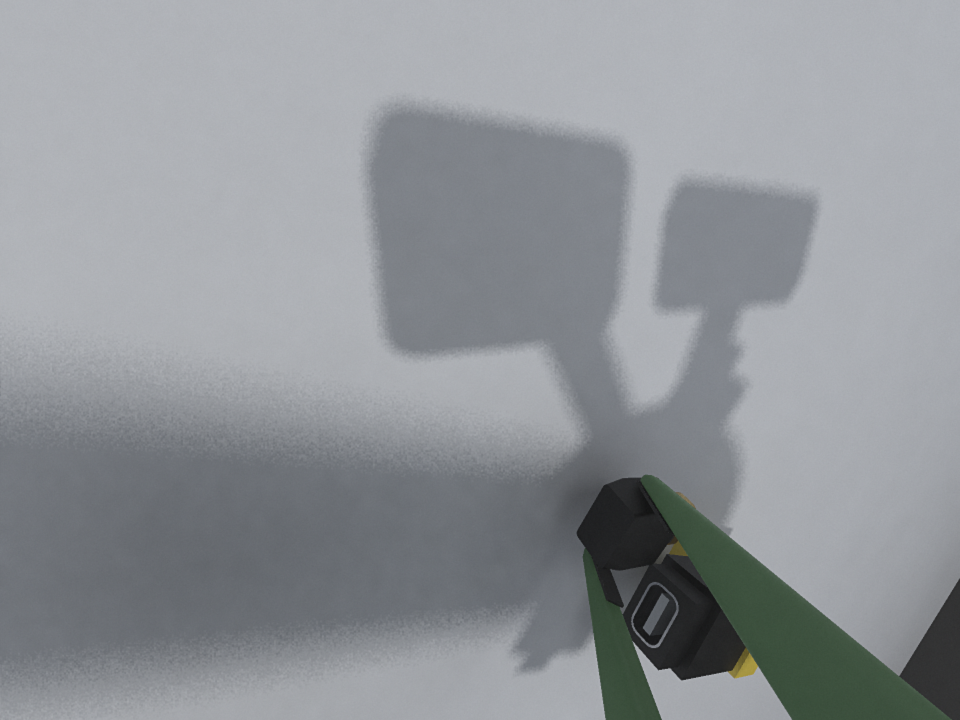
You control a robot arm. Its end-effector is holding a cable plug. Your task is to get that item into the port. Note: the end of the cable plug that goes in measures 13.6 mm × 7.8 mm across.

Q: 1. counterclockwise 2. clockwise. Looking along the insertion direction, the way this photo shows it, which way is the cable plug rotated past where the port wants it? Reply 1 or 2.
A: 2
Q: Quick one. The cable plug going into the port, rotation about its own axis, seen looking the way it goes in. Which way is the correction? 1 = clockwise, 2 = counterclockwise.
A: 2
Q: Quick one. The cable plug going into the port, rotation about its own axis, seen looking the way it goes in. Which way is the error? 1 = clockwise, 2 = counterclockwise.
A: 1
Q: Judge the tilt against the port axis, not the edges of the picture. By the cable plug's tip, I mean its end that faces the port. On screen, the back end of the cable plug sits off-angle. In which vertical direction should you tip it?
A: Up
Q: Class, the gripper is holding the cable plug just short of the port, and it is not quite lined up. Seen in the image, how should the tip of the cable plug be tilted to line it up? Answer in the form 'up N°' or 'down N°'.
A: down 9°
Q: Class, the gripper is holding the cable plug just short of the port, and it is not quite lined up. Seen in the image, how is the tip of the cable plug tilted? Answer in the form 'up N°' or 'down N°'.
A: up 9°
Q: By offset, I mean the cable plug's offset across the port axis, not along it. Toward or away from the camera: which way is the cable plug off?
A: Toward the camera
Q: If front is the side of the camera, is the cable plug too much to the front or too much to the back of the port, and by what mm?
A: Too much to the front, 9.2 mm.
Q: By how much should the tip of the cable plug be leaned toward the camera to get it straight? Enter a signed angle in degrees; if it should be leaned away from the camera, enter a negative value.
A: -7°
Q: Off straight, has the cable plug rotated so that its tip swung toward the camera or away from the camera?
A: Toward the camera
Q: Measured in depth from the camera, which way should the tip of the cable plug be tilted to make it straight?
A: Away from the camera
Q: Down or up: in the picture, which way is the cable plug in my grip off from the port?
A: up
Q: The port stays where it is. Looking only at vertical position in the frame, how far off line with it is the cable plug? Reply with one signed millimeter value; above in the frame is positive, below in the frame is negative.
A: +23.4 mm
